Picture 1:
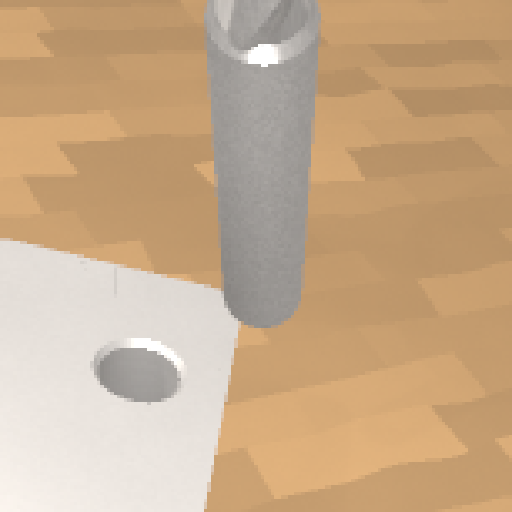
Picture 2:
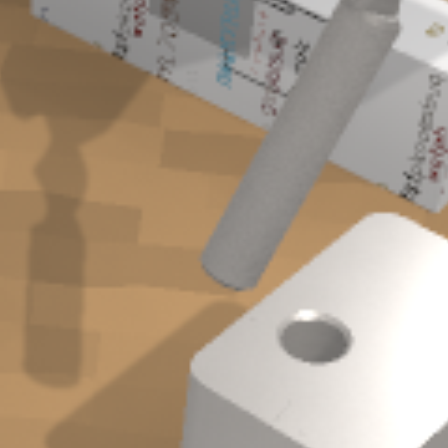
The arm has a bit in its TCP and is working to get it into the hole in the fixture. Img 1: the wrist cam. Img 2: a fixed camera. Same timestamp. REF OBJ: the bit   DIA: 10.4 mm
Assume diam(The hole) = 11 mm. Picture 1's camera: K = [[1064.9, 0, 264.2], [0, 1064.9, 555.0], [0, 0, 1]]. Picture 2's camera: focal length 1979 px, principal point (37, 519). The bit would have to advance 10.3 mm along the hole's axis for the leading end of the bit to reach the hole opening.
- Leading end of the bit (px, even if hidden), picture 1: (262, 296)
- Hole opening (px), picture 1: (140, 369)
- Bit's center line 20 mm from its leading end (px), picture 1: (262, 206)
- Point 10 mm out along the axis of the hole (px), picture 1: (149, 309)
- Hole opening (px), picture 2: (314, 337)
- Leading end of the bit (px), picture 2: (225, 275)
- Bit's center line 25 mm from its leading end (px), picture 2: (297, 145)
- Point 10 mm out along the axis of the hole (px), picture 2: (322, 292)
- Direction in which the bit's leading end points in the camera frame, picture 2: [-0.41, 0.75, 0.52]
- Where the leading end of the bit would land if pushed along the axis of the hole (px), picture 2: (219, 322)
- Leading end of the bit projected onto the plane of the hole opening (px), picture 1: (247, 355)
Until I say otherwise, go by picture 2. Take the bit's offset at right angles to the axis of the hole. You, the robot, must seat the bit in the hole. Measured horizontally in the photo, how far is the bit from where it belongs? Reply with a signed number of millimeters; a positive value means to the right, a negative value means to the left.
-15.9 mm
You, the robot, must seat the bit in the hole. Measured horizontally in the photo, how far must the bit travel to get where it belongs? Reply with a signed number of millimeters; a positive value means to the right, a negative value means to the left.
+15.9 mm
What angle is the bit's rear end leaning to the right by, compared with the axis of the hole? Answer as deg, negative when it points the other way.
20
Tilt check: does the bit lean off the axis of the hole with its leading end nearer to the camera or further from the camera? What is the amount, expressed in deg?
Nearer, 17°
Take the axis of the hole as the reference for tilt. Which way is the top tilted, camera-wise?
Away from the camera.
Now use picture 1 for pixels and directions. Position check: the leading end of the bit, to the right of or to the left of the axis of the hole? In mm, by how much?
Right, 13.9 mm
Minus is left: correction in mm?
-13.9 mm
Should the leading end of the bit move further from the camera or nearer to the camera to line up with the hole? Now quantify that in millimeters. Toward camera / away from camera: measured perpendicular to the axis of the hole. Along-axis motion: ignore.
Nearer, 7.8 mm
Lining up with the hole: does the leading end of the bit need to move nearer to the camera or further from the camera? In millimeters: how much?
Nearer, 7.8 mm
